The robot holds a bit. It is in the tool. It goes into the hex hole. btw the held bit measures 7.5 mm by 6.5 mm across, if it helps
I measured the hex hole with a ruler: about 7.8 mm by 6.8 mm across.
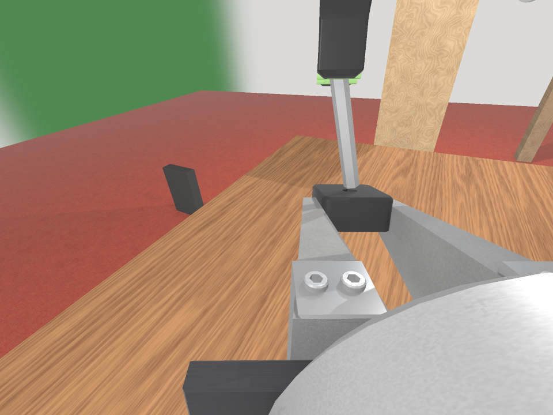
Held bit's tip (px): (351, 186)
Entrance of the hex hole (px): (349, 190)
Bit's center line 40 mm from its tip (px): (341, 100)
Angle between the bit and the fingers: 17 degrees
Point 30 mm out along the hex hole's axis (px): (355, 127)
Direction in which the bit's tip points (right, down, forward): [0.23, 0.88, 0.42]
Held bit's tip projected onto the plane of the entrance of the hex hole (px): (351, 191)
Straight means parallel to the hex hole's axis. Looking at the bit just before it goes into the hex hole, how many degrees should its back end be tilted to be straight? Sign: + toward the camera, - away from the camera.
-14°
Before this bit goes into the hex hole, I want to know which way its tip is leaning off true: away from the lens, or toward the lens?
Away from the lens
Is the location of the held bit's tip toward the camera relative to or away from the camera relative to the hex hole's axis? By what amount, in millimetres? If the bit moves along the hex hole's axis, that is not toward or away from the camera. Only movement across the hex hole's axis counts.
Hard to tell from this view: probably between 8.0 mm toward and 3.0 mm away. A closer look or another angle would help.
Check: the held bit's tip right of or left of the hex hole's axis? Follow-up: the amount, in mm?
Right, 0.7 mm
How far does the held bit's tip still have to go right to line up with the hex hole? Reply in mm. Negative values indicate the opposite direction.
-0.7
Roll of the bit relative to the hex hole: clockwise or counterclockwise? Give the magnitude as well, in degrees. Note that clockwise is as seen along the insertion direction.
Hard to tell from this view: somewhere between 2 degrees counterclockwise and 32 degrees counterclockwise. I'd look again from closer, or from another side.
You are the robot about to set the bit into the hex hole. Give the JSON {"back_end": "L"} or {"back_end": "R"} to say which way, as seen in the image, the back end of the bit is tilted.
{"back_end": "L"}
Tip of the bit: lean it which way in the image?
Left
